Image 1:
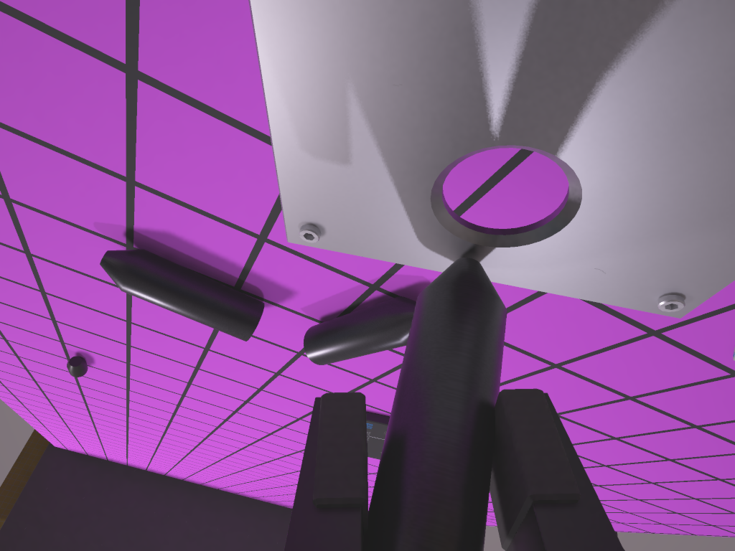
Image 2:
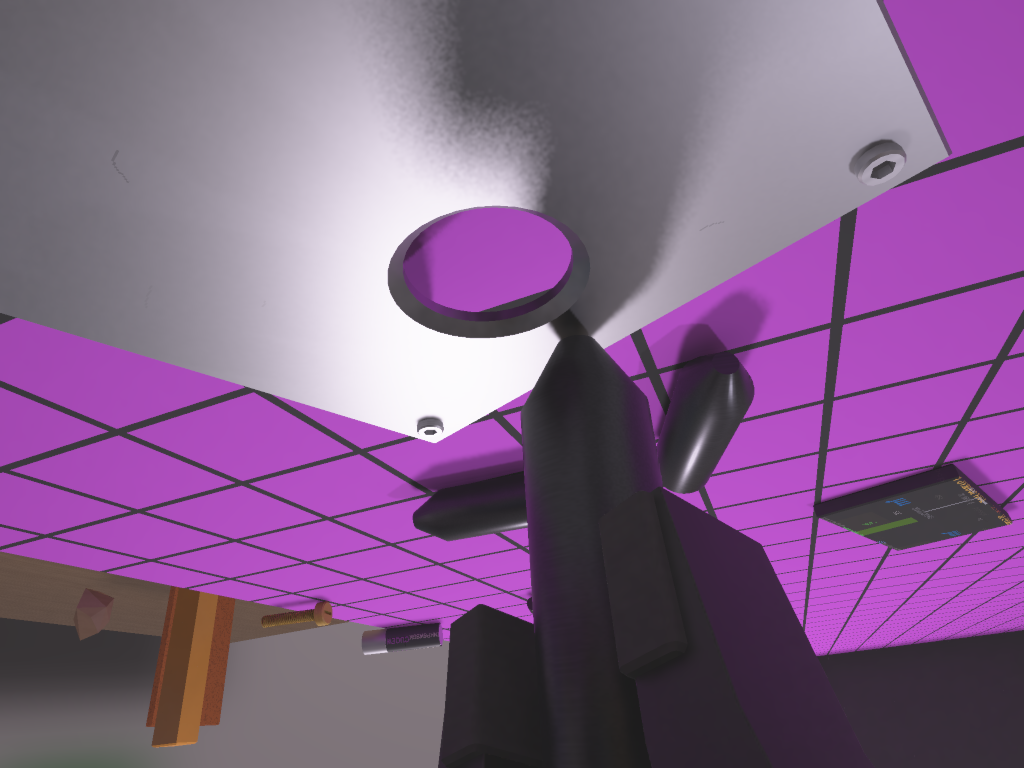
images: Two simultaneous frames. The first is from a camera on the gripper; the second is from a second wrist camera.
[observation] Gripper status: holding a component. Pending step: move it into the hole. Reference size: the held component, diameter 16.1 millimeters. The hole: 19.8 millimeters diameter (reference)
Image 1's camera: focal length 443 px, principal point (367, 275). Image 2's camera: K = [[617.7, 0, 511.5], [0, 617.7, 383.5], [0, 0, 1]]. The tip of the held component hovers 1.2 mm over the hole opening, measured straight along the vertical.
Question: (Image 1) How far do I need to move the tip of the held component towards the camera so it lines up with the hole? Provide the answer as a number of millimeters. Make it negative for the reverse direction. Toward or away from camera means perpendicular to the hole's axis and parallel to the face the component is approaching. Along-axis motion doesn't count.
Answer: +16.3

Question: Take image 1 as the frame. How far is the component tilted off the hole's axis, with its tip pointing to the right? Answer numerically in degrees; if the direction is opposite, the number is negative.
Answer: +3

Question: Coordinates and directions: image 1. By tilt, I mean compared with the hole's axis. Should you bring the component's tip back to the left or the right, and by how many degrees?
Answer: The left, 3°
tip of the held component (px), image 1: (467, 266)
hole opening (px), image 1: (502, 203)
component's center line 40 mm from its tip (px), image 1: (431, 487)
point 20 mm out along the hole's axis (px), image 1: (498, 309)
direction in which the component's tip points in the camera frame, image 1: [0.25, -0.81, 0.53]
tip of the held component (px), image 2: (576, 345)
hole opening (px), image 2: (489, 281)
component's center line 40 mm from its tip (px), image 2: (614, 677)
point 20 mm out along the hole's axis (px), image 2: (504, 439)
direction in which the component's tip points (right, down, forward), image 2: [-0.05, -0.89, 0.46]
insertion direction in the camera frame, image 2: [-0.09, -0.86, 0.50]
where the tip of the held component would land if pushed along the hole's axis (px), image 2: (575, 337)
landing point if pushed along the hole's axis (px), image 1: (468, 261)
